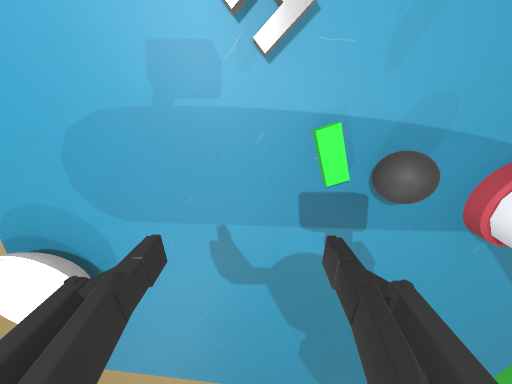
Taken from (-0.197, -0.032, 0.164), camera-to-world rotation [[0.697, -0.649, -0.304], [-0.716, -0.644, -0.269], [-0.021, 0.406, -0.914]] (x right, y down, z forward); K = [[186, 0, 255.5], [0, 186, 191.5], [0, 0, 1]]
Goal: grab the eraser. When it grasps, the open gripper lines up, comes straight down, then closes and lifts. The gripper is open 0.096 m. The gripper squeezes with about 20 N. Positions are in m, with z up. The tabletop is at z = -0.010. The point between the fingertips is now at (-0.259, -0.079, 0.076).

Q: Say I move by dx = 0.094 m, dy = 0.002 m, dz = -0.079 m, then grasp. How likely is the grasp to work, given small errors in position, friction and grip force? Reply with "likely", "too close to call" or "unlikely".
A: too close to call

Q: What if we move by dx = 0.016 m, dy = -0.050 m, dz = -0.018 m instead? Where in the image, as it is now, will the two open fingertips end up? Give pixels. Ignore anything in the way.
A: (244, 257) and (376, 258)

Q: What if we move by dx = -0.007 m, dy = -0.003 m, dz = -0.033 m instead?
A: (182, 226) and (305, 227)

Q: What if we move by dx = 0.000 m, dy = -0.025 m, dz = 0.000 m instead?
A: (197, 270) and (347, 271)

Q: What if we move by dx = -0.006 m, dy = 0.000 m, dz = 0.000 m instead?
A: (159, 253) and (316, 255)

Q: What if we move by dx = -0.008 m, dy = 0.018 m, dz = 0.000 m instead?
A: (131, 238) and (293, 239)

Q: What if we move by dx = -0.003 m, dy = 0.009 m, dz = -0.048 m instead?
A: (180, 205) and (295, 205)

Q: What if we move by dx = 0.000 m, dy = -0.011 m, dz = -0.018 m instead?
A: (189, 239) and (325, 240)

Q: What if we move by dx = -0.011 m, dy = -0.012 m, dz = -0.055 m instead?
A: (197, 221) and (302, 222)
